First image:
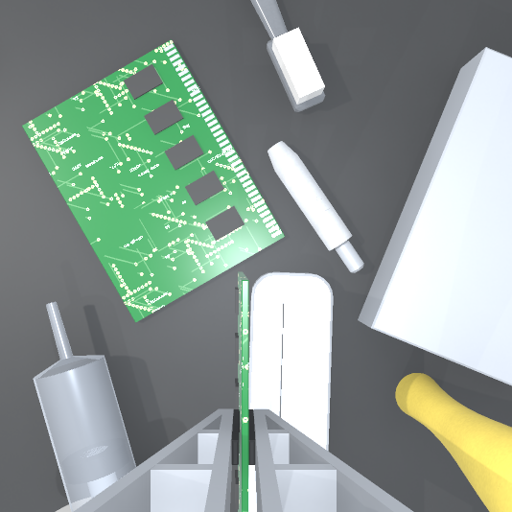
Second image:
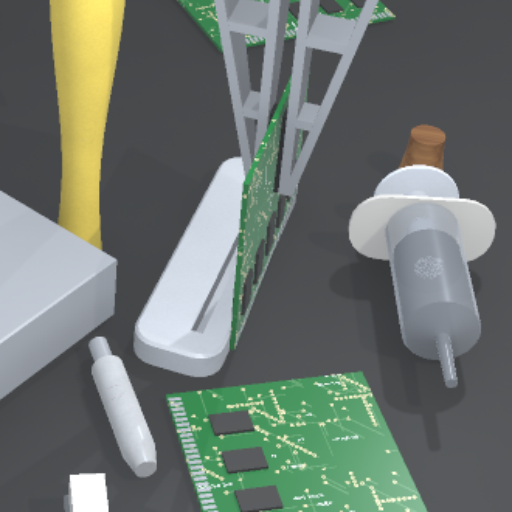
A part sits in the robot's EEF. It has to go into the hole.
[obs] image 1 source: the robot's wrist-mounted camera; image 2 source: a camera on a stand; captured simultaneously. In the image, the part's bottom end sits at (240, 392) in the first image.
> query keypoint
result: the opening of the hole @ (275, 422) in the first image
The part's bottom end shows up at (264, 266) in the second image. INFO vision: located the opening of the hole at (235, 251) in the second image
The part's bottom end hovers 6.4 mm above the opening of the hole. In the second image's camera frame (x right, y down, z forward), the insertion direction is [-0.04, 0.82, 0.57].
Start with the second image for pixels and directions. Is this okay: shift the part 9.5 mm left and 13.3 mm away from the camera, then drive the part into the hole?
Yes. It's already straight, so go ahead.
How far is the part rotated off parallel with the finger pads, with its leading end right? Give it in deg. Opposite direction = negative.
1
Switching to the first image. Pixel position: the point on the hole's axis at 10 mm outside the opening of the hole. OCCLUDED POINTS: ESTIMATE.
(276, 431)
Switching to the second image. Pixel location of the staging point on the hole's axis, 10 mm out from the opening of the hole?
(238, 226)
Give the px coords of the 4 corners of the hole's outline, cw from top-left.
(264, 179), (275, 181), (202, 333), (191, 330)
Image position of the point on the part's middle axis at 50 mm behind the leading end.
(277, 132)
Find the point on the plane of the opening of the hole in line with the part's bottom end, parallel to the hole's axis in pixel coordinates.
(262, 282)
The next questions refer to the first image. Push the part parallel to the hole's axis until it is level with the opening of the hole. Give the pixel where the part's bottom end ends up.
(240, 388)
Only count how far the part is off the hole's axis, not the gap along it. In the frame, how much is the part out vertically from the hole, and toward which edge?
11.5 mm, toward the top edge
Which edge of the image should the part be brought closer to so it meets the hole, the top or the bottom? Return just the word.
bottom
